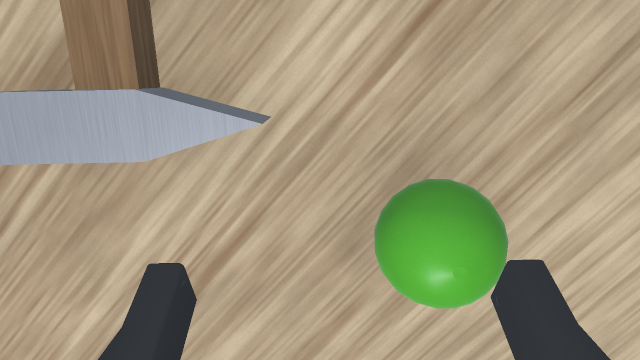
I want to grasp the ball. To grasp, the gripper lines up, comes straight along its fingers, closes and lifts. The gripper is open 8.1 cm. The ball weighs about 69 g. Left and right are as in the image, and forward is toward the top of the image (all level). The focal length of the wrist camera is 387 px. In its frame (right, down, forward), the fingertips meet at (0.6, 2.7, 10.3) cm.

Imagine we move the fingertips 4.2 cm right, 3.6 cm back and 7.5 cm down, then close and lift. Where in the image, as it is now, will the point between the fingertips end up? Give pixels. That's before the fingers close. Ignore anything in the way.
(420, 268)

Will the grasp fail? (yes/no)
no
